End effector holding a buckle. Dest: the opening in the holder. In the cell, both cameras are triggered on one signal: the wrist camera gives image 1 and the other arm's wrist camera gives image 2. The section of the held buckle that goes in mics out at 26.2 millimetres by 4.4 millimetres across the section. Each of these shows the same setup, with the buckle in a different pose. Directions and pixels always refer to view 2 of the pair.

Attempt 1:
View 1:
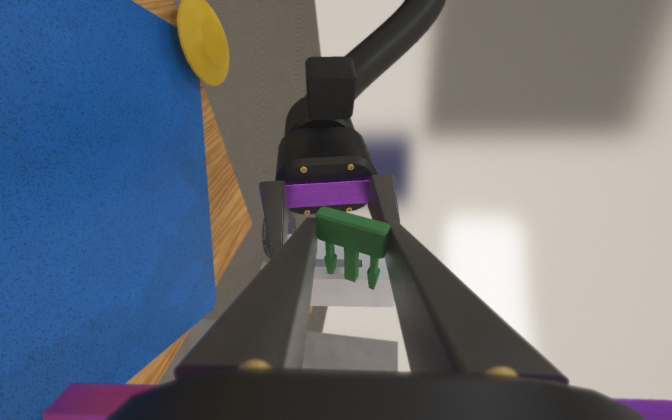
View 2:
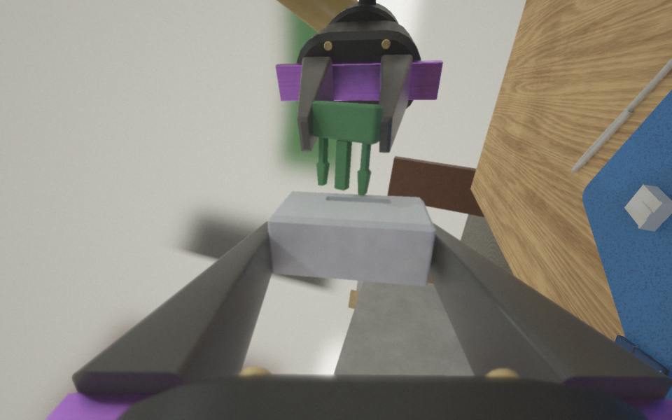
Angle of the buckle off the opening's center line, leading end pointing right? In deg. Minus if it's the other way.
-2
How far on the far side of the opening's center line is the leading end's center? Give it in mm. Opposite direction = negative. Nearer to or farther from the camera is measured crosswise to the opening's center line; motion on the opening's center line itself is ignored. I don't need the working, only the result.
10.6
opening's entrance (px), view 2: (358, 199)
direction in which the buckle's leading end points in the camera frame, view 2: [-0.04, 0.93, 0.38]

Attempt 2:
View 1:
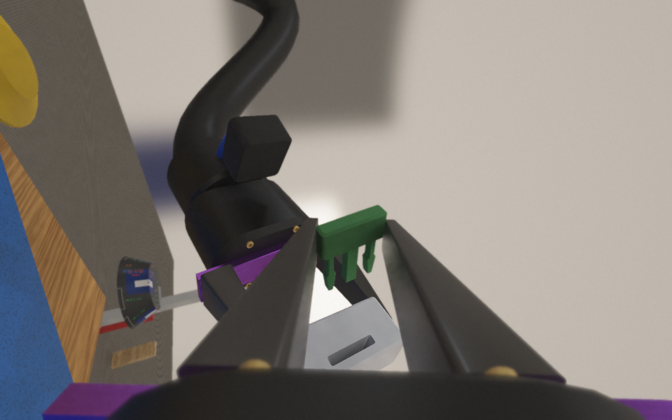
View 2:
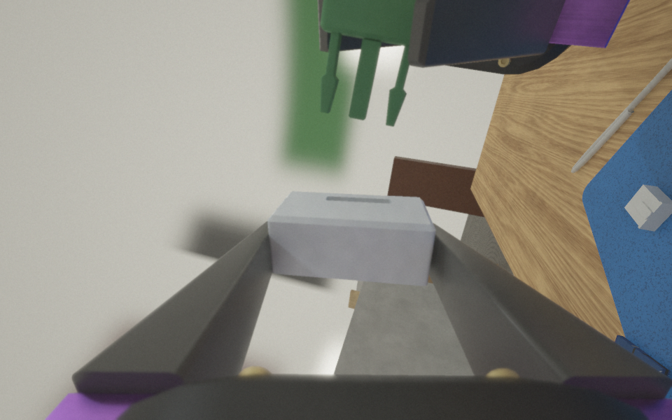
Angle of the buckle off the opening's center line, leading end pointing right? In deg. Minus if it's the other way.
-10
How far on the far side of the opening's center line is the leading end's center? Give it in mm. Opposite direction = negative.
-17.7
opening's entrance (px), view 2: (358, 199)
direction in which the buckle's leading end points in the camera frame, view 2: [-0.17, 0.88, 0.44]

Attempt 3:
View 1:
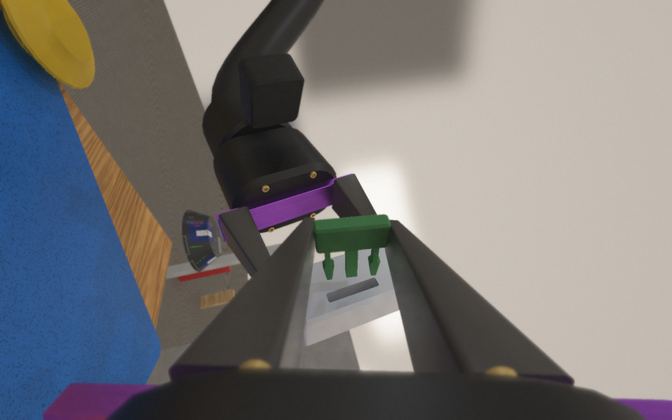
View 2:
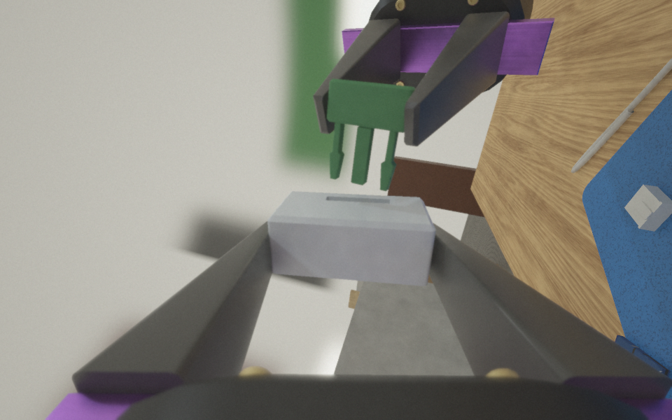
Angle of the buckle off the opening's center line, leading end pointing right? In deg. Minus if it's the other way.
-5
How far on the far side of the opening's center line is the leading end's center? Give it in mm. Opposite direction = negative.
-3.8
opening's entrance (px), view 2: (358, 199)
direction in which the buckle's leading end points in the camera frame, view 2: [-0.09, 0.91, 0.40]
